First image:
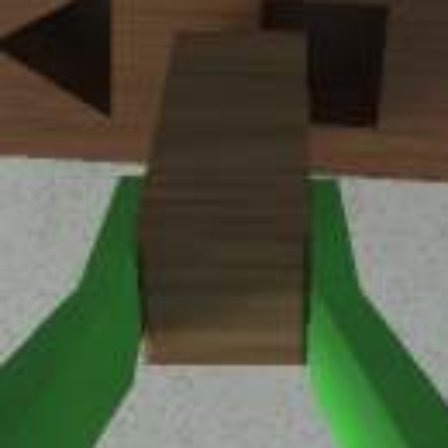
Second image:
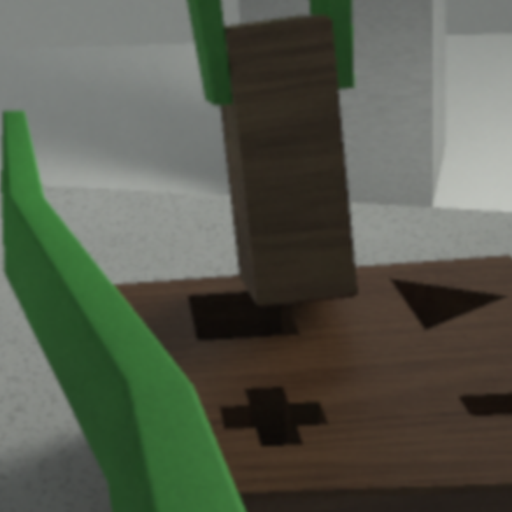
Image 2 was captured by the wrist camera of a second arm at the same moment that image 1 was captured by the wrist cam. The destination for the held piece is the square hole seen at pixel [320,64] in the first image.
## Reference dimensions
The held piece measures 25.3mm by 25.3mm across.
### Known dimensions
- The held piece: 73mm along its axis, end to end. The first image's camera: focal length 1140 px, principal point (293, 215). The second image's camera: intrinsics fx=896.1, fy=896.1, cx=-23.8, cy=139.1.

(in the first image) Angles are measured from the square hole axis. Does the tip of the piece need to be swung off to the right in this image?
Yes.
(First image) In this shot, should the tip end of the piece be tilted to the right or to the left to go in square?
It should be tilted to the right.
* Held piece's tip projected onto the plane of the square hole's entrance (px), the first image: (242, 82)
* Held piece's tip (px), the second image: (295, 289)
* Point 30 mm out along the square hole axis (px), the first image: (322, 109)
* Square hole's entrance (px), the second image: (240, 314)
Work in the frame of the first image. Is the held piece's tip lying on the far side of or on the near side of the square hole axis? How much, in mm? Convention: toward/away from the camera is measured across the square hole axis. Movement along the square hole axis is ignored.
Far side, 5.0 mm
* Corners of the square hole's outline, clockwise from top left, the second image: (187, 295), (280, 288), (300, 335), (196, 341)
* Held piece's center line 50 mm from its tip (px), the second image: (276, 107)
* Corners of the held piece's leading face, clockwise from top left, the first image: (182, 33), (299, 35), (297, 138), (186, 137)
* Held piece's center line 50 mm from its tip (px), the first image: (230, 220)
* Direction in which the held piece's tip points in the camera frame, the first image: [0.00, -0.53, 0.85]
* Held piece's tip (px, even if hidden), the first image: (241, 87)
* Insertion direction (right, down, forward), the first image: [0.01, -0.39, 0.92]
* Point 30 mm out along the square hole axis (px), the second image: (233, 211)
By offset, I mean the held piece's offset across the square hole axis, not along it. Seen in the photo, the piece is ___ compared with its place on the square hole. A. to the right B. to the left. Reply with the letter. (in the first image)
B
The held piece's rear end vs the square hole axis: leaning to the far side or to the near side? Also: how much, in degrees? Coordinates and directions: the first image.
Far side, 9°
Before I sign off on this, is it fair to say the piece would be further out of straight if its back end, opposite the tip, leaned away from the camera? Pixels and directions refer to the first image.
Yes
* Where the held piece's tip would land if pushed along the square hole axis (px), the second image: (296, 301)
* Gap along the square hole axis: 3.8 mm
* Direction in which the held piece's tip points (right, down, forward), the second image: [0.14, 0.98, 0.12]
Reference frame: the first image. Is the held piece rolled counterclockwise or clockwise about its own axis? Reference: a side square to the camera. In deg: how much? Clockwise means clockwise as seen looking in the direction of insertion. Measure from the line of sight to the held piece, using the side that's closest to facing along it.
Counterclockwise, 5°
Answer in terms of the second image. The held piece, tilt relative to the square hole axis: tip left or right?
Right
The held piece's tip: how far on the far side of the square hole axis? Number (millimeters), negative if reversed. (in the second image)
+7.0
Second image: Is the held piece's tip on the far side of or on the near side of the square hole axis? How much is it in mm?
Far side, 7.0 mm
